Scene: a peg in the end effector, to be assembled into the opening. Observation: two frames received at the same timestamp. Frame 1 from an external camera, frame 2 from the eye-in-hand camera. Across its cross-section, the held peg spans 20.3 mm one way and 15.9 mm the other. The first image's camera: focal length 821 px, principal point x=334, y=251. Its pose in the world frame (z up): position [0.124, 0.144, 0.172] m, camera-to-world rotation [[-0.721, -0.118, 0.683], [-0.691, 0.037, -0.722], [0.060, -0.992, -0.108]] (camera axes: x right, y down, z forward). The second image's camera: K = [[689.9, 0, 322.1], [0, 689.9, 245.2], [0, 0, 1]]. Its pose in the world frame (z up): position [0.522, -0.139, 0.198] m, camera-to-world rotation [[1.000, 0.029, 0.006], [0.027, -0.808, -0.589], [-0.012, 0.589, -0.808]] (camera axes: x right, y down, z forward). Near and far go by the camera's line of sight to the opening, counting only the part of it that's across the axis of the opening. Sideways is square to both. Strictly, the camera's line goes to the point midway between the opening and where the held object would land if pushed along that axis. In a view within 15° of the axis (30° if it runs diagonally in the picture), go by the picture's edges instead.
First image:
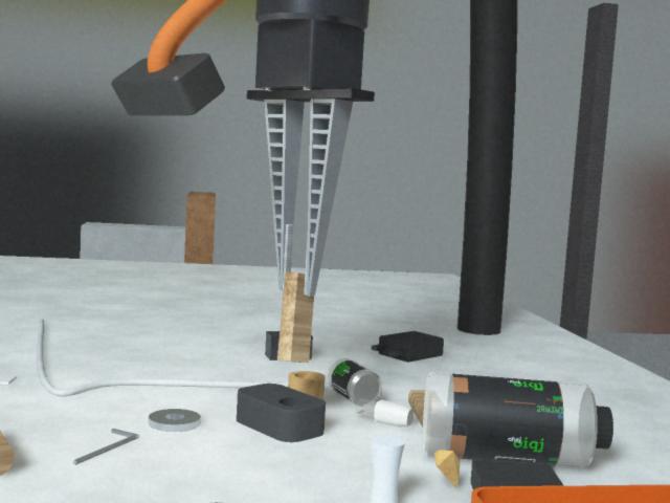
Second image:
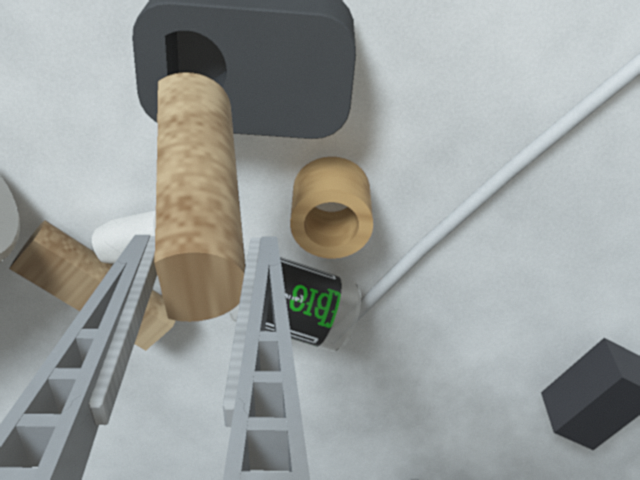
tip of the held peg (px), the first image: x=293, y=361
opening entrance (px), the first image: x=295, y=402
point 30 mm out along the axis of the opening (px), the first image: x=297, y=355
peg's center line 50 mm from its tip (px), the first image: x=299, y=283
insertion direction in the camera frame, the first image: [-0.06, 0.99, 0.11]
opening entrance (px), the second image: x=188, y=68
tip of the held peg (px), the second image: x=188, y=109
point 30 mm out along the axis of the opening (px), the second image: x=166, y=116
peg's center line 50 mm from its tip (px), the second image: x=192, y=266
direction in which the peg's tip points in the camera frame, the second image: [-0.15, -0.73, 0.66]
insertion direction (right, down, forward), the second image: [0.01, -0.59, 0.81]
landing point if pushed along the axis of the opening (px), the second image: x=204, y=69
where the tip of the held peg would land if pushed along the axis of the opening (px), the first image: x=291, y=400
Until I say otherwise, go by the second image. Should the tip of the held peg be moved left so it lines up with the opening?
yes
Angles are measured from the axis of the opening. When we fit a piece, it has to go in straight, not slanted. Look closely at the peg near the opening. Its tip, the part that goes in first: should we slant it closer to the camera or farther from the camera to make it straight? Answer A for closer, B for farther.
B
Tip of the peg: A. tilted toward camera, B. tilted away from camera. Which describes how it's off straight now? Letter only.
A
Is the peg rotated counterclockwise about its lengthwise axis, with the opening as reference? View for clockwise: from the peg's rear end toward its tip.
yes
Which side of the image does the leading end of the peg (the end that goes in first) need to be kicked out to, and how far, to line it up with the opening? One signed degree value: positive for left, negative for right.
-13°
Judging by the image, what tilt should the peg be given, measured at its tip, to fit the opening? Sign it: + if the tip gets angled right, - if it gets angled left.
13°
